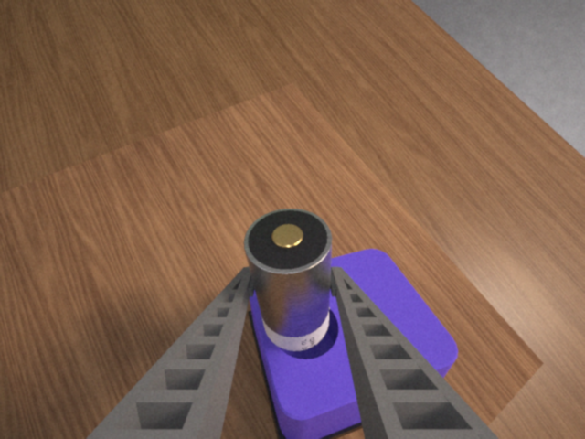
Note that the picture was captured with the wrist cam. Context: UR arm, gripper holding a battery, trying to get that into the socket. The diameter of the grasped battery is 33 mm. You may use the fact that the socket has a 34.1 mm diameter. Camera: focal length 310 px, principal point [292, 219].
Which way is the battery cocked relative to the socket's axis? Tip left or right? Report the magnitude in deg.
Right, 2.5 deg
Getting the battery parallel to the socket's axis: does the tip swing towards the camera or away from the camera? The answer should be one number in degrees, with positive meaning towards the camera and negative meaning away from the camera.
3.9
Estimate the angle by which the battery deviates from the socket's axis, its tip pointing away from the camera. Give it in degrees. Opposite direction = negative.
3.9
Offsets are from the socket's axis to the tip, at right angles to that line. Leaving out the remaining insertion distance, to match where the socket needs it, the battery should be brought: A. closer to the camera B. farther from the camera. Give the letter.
A
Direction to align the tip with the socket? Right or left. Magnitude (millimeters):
Right, 4 mm
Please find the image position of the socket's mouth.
[304, 326]
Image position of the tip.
[296, 319]
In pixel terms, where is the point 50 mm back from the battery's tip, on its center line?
[289, 255]
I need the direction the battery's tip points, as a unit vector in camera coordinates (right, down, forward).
[0.06, 0.72, 0.69]
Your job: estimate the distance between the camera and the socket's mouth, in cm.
16.6 cm
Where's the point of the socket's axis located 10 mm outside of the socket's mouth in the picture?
[304, 314]
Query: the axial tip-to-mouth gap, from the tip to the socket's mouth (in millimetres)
2 mm
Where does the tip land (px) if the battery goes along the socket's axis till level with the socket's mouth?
[296, 321]
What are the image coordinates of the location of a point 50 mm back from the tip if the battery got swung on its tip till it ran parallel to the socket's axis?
[295, 249]
